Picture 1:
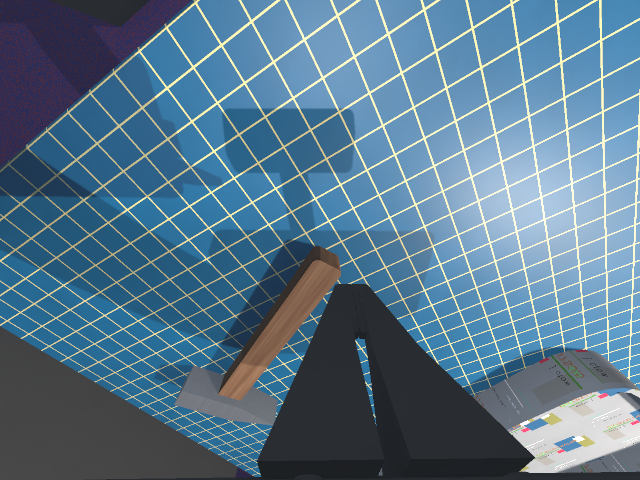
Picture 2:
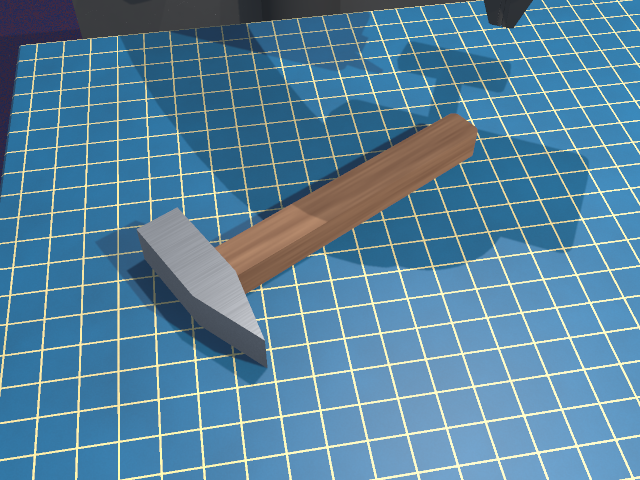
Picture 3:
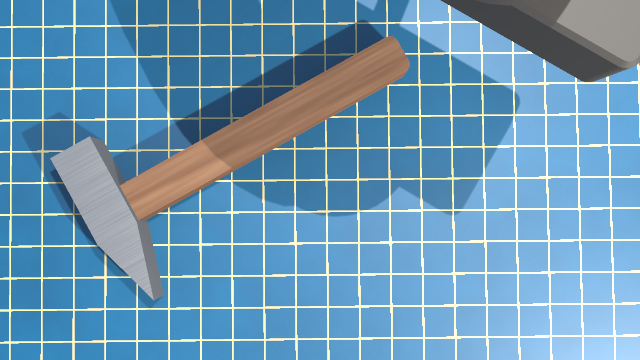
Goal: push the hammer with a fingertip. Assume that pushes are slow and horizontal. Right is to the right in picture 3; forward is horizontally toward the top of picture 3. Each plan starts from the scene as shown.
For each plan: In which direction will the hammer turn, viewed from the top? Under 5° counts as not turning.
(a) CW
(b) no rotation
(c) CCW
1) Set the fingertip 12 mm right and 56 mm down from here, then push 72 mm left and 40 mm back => b
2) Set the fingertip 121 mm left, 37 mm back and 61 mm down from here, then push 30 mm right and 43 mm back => a
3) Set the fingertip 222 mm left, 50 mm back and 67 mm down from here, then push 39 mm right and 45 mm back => b
